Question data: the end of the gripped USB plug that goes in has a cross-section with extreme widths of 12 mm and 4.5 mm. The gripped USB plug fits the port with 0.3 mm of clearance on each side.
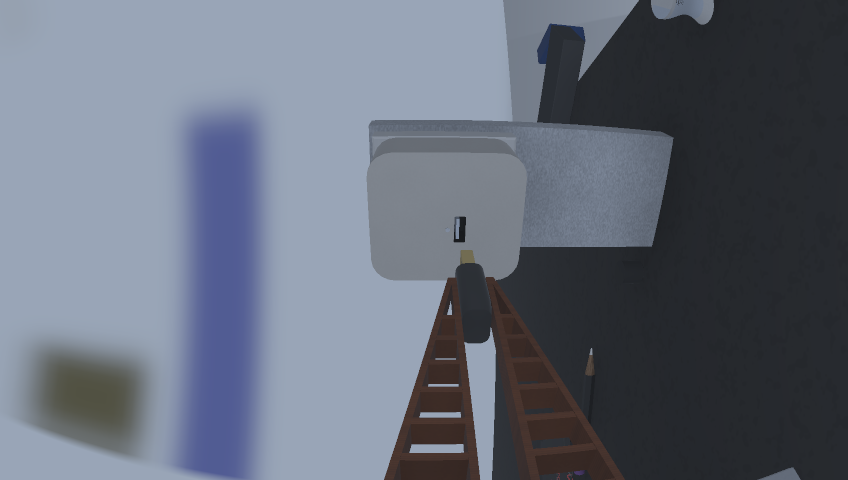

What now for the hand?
It's lined up and straight, so guide it straight in.
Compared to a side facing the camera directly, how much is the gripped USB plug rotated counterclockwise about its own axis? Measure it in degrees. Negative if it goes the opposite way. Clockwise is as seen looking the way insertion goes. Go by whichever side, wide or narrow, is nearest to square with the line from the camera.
-11.1
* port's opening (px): (459, 229)
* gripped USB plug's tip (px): (465, 263)
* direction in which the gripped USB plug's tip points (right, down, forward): [0.00, -0.44, 0.90]
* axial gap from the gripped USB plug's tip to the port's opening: 29.9 mm
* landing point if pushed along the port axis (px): (460, 230)
